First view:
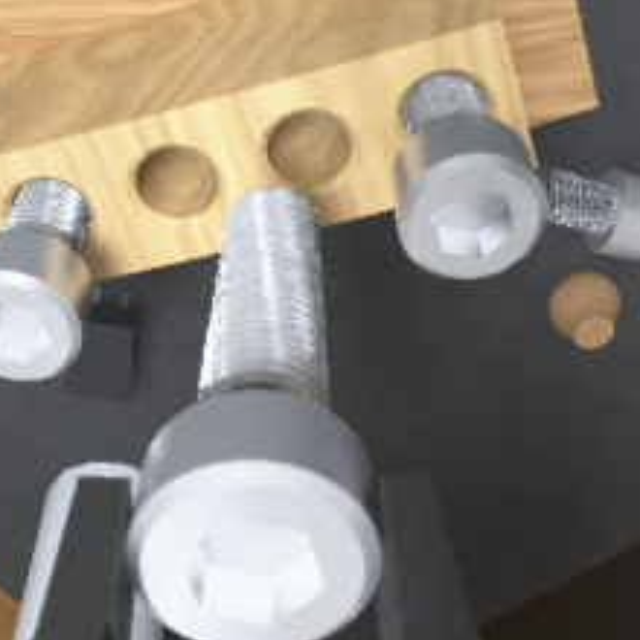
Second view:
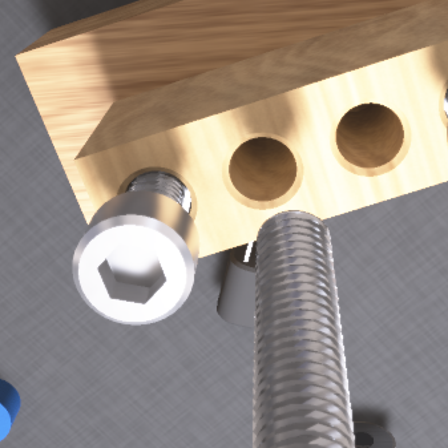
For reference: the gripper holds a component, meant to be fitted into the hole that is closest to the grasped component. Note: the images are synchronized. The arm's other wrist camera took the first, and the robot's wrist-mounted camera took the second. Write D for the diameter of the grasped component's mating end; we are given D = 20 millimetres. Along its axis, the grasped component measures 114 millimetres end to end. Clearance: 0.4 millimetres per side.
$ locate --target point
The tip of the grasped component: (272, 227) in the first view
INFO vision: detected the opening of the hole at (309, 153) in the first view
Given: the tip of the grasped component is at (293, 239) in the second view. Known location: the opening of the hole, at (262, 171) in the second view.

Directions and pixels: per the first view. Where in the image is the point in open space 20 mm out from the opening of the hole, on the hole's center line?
(310, 196)
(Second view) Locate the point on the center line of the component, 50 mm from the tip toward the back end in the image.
(300, 377)
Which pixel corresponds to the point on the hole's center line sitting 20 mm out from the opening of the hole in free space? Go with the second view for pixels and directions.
(261, 195)
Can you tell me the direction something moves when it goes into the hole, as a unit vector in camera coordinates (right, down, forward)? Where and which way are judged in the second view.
[-0.04, -0.30, 0.95]
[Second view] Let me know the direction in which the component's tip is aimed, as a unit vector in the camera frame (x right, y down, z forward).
[-0.04, -0.48, 0.88]
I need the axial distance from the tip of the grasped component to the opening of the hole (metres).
0.0402 m
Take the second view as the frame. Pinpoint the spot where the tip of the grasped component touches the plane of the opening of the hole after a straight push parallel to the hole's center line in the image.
(290, 185)
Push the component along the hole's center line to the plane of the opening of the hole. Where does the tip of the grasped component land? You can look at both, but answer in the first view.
(274, 135)
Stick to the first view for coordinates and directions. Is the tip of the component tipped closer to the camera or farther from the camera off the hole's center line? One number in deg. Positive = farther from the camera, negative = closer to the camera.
11
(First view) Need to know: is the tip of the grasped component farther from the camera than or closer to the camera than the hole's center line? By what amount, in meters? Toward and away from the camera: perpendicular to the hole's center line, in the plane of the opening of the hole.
Closer, 0.0049 m
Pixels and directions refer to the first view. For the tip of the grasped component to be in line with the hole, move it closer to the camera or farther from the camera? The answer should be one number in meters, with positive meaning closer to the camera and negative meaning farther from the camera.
-0.0049
